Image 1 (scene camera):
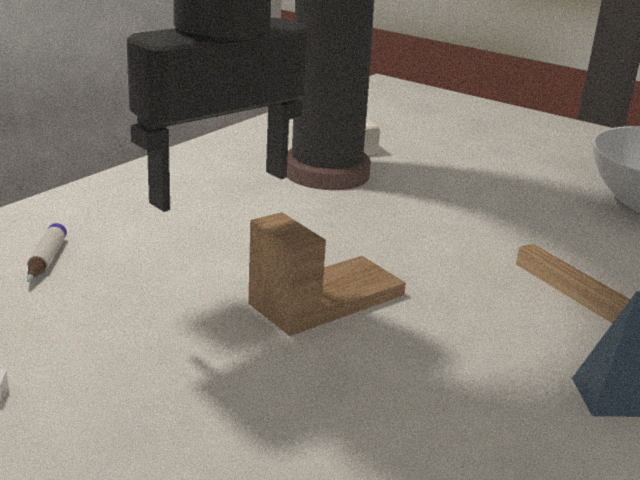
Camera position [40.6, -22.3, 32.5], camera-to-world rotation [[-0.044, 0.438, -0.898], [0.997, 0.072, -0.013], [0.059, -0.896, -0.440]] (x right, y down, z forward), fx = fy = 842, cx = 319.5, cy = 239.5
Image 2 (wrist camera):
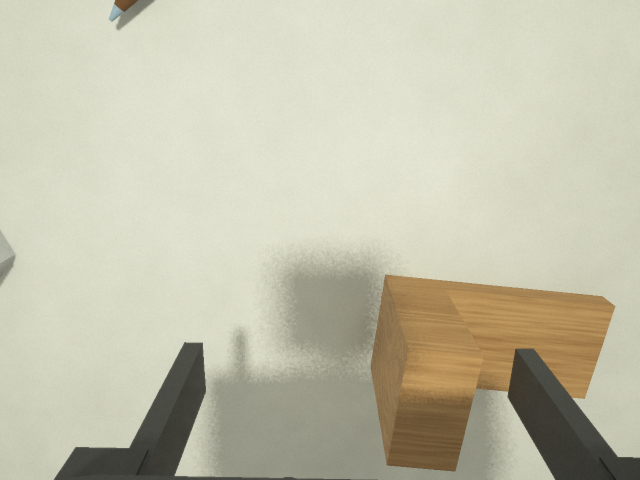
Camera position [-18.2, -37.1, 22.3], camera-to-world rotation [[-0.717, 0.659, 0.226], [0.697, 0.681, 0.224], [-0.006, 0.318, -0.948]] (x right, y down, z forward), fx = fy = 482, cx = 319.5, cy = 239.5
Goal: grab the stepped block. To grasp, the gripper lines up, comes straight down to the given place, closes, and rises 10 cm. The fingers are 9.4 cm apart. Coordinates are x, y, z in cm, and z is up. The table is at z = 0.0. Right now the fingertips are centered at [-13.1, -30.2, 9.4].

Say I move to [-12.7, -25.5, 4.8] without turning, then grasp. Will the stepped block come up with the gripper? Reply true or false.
true

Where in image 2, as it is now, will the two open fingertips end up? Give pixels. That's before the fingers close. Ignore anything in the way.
[308, 377] and [531, 381]

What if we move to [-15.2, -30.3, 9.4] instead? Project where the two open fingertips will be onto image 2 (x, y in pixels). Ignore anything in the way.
[250, 320] and [565, 326]

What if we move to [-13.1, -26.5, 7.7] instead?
[294, 402] and [555, 407]

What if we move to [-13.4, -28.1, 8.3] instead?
[265, 380] and [542, 385]

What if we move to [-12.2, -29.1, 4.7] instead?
[238, 330] and [467, 334]
